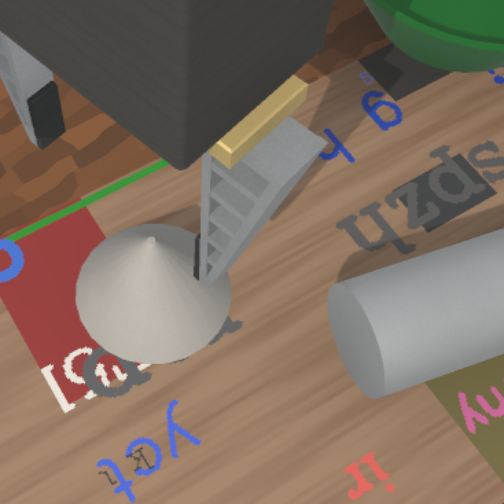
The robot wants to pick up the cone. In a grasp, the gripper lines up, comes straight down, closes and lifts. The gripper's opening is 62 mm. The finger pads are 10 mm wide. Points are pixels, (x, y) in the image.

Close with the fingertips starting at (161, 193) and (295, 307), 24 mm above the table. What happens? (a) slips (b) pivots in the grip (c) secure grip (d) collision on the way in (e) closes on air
e
